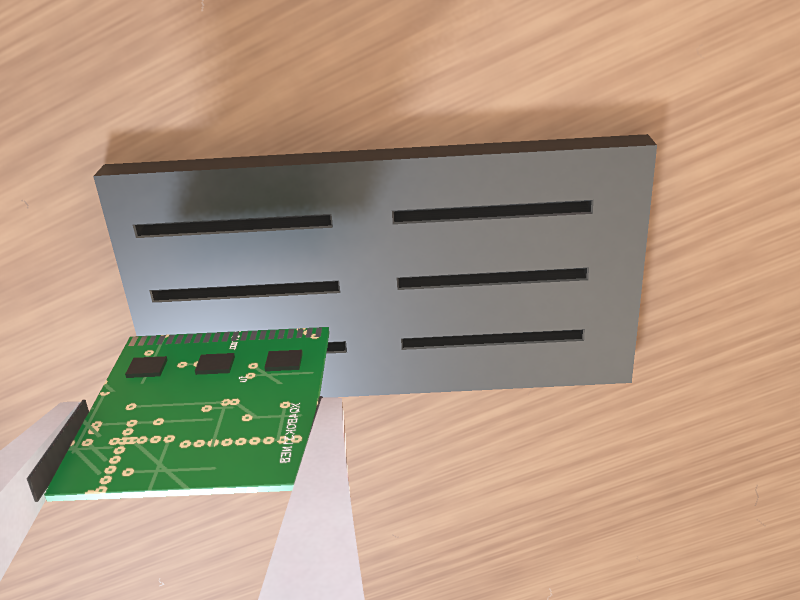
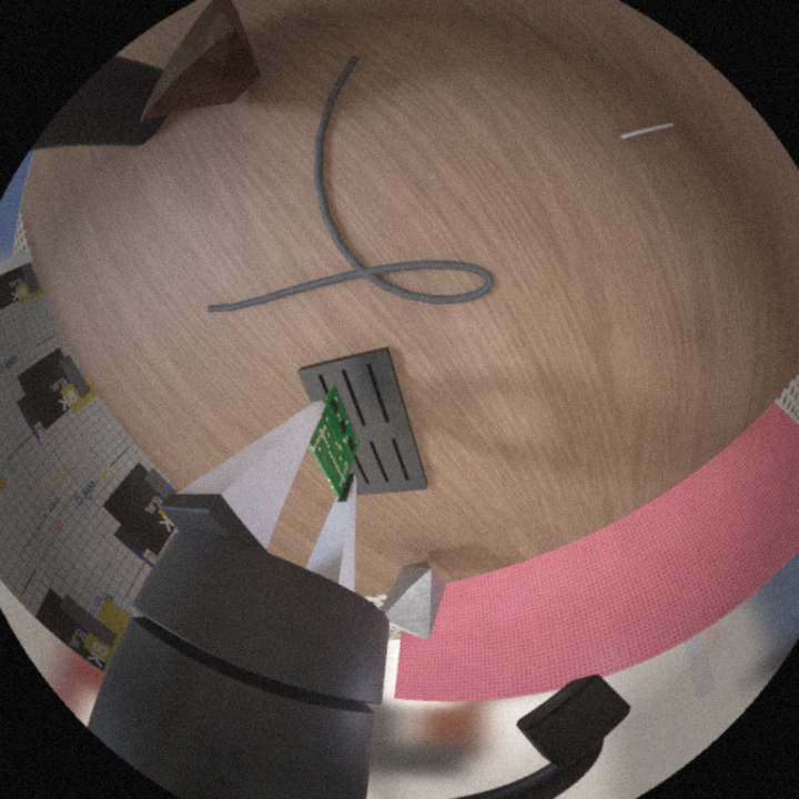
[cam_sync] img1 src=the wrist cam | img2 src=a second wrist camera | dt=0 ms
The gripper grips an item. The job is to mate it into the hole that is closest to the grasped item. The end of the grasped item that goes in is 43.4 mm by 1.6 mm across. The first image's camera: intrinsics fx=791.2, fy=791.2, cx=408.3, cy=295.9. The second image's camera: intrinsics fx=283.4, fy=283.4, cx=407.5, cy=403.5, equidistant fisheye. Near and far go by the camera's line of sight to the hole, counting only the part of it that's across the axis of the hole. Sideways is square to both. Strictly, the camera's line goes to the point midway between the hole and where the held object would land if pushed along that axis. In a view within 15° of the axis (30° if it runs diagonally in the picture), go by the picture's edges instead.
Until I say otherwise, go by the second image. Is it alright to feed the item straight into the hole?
Yes. It's lined up and straight, so push it straight in.
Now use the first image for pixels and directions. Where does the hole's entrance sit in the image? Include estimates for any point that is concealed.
[245, 291]
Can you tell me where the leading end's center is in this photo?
[229, 334]
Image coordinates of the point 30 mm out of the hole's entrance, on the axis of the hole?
[219, 364]
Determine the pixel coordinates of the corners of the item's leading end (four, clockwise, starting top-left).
[131, 335], [327, 326], [328, 332], [133, 342]
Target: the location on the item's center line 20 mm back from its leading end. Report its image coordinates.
[210, 390]
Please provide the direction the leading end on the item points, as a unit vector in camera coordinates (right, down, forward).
[0.00, -0.51, 0.86]
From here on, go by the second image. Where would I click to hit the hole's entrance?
[354, 399]
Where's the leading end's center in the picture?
[347, 414]
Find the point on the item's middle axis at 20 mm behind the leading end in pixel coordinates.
[337, 434]
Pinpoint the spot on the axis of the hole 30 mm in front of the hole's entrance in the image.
[342, 425]
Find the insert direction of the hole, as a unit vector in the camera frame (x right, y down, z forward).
[0.08, -0.52, 0.85]
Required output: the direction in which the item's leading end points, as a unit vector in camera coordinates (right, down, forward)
[0.08, -0.52, 0.85]
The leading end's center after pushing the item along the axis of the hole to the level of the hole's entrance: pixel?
[354, 399]
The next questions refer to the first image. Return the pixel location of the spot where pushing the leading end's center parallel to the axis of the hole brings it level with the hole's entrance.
[244, 291]
